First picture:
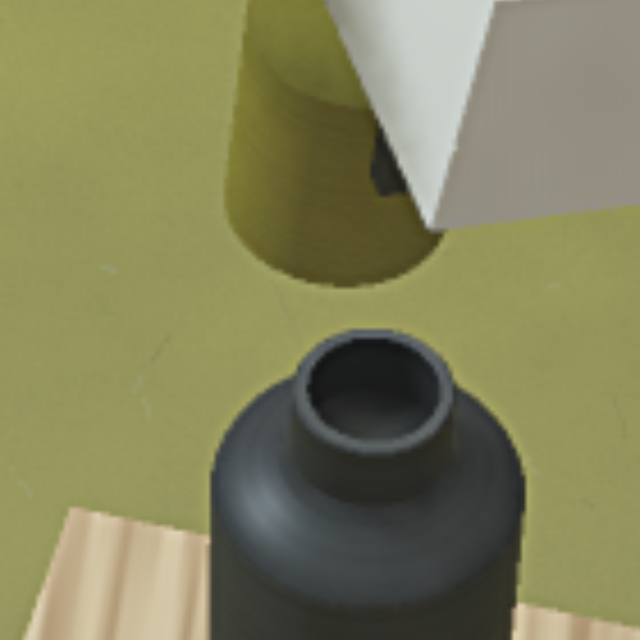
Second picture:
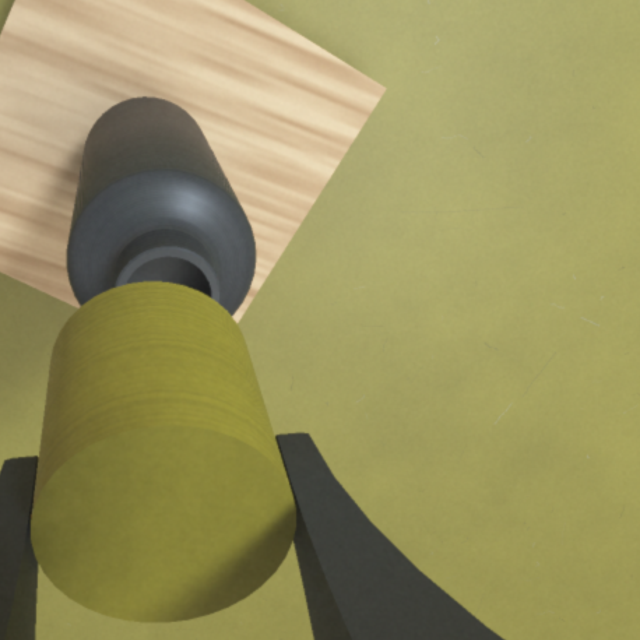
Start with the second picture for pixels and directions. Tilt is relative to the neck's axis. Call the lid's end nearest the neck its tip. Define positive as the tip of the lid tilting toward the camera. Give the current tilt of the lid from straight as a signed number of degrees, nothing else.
4.2
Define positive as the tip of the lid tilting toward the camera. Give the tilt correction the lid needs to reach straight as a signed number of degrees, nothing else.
-4.2
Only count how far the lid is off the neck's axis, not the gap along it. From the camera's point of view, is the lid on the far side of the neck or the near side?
The near side
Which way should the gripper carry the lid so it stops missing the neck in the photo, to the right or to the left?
It should carry it to the right.
